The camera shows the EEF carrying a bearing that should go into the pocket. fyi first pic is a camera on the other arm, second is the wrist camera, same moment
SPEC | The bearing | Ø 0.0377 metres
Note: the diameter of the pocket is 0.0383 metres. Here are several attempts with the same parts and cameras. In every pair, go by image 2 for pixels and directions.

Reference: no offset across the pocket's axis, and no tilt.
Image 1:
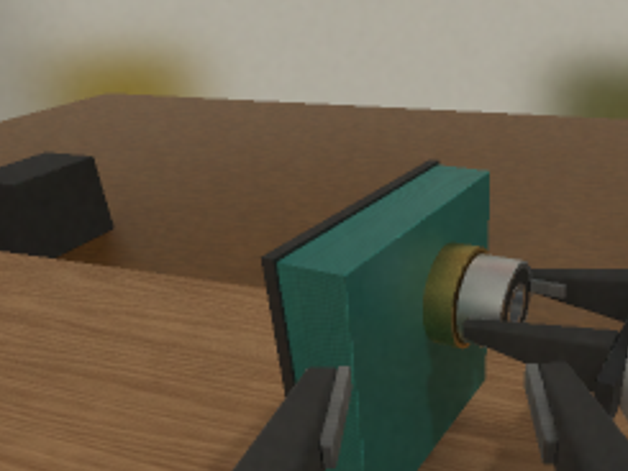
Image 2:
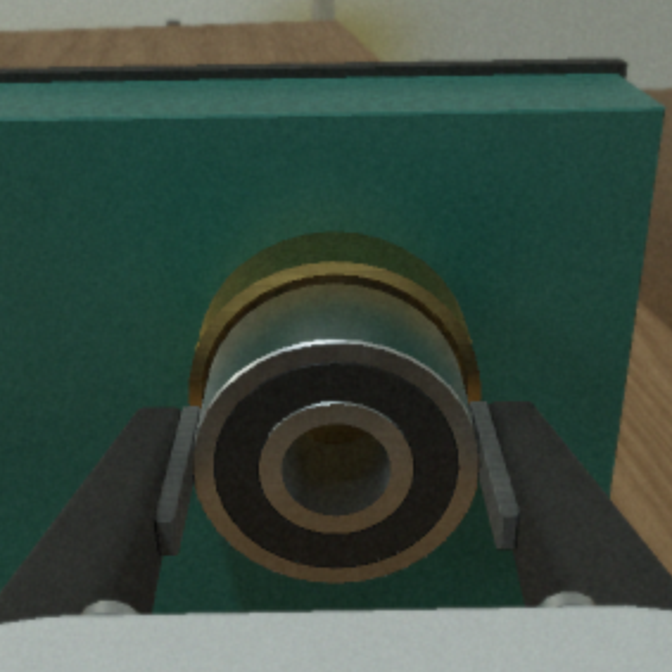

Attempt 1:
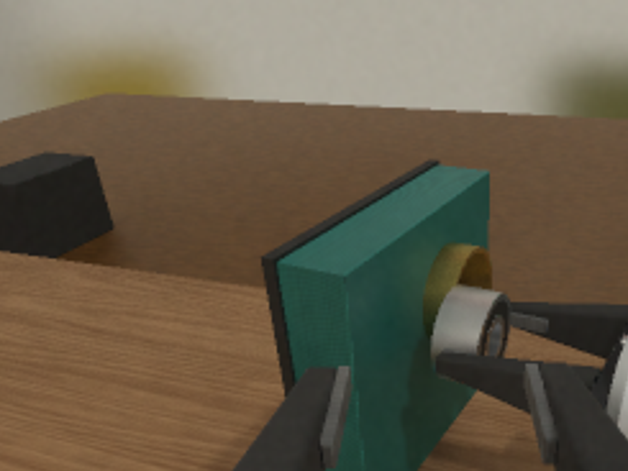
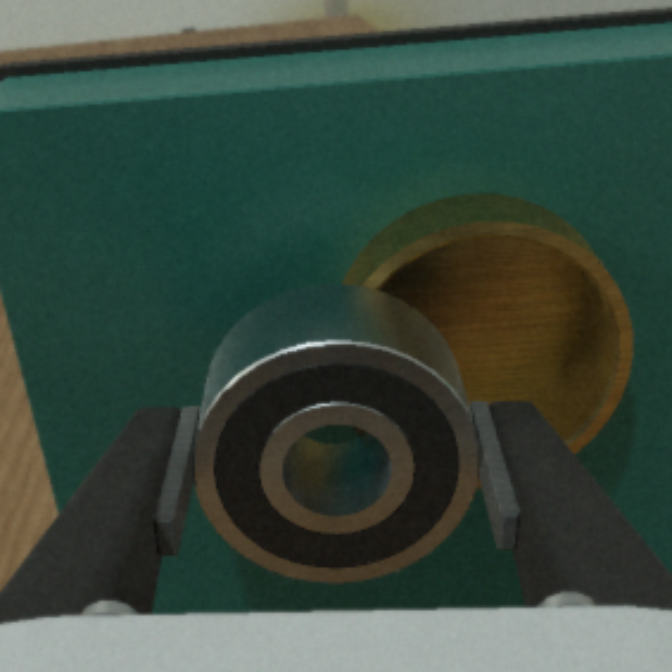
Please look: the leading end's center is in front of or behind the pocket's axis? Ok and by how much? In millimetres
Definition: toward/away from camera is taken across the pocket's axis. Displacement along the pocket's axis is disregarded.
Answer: Behind, 2.1 mm
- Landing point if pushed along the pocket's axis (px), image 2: (333, 401)
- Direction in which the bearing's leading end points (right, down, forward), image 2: [-0.03, -0.47, 0.88]

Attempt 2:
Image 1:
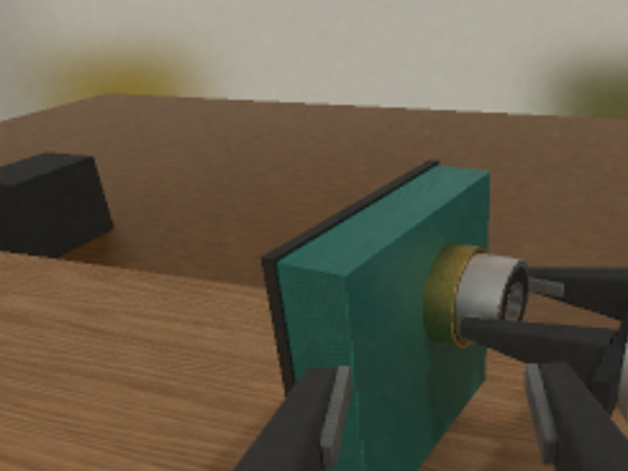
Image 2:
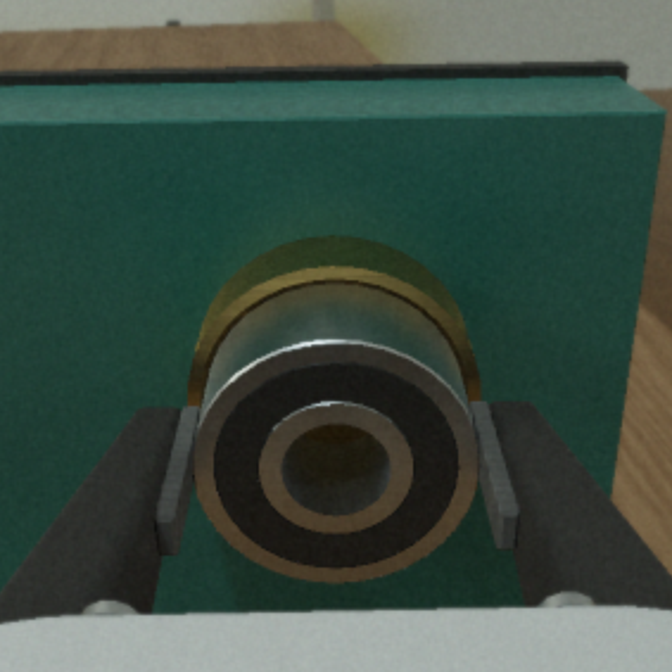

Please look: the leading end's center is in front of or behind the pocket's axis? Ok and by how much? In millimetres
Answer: In front, 0.3 mm
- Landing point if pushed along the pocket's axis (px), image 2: (335, 402)
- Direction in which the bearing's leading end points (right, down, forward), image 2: [-0.01, -0.47, 0.88]

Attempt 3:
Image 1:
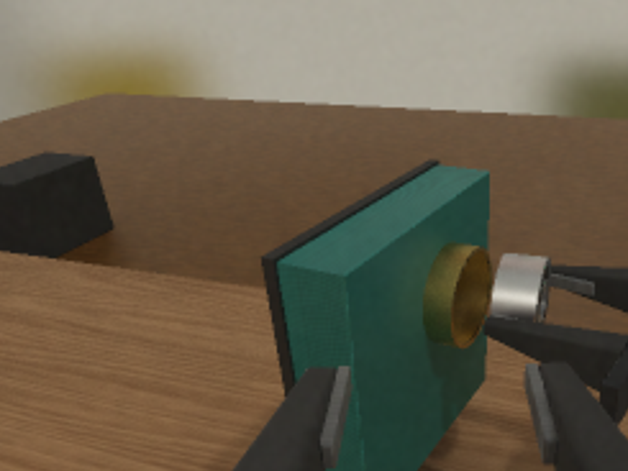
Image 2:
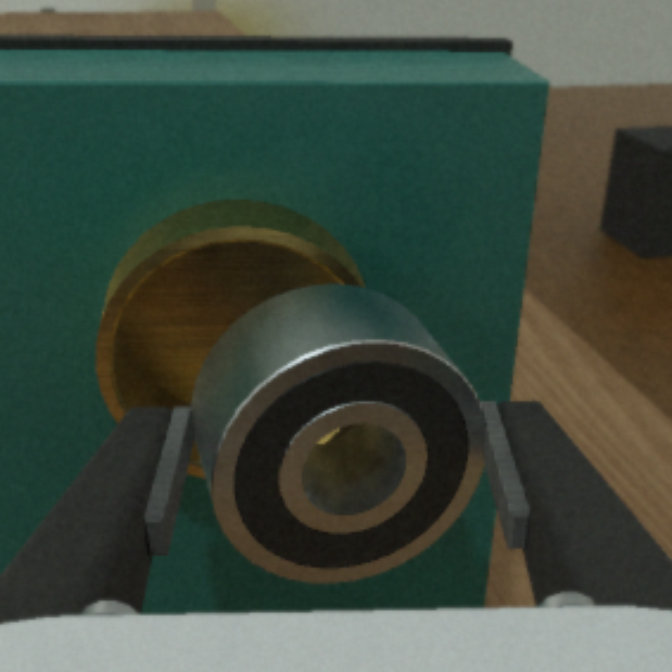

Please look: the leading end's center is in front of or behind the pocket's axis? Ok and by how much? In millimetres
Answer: Behind, 4.2 mm
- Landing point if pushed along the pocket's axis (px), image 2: (313, 376)
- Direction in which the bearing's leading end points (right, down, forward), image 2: [-0.27, -0.47, 0.84]
